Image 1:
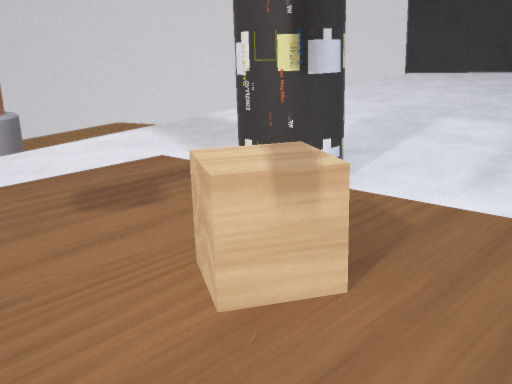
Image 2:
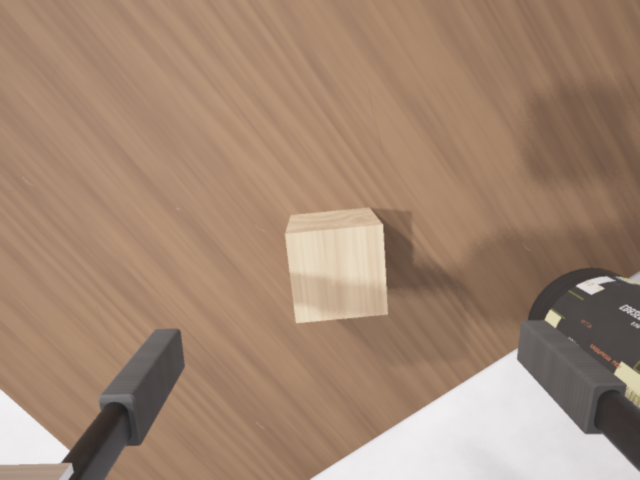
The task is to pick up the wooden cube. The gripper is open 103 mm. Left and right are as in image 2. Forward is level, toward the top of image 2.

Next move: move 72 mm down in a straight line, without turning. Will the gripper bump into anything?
No.
